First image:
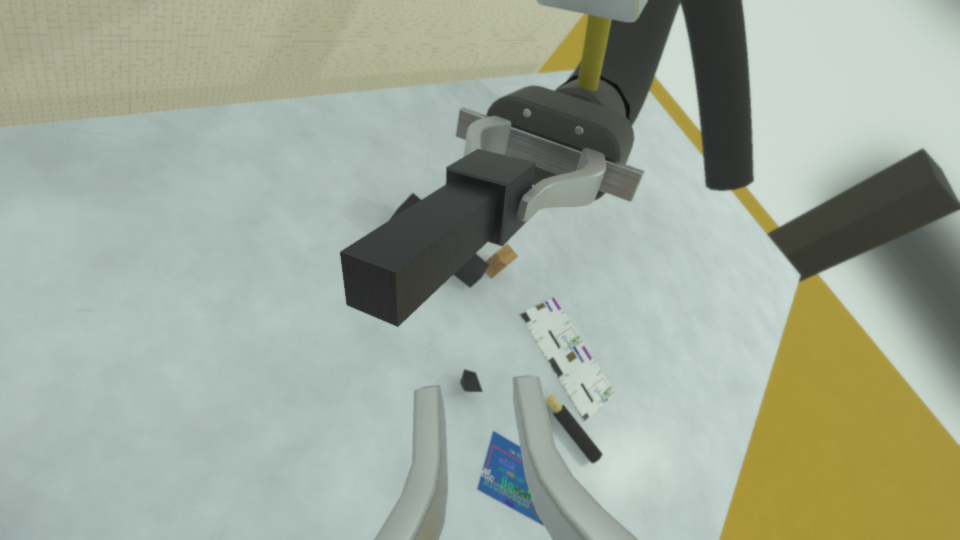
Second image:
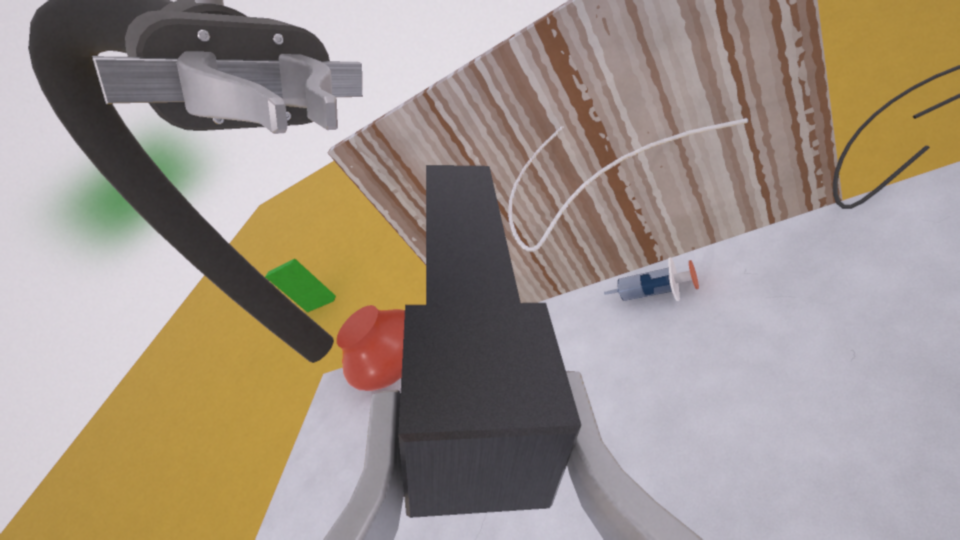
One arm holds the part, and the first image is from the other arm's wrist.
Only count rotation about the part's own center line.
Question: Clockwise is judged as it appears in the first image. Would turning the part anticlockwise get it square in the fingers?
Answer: no

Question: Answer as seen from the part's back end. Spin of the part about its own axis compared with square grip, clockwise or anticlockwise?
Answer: clockwise

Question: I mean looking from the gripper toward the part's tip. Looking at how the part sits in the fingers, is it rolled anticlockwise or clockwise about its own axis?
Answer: clockwise

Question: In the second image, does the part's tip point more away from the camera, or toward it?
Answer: away

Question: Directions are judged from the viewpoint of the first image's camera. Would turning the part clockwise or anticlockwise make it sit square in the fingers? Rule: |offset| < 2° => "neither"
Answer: clockwise
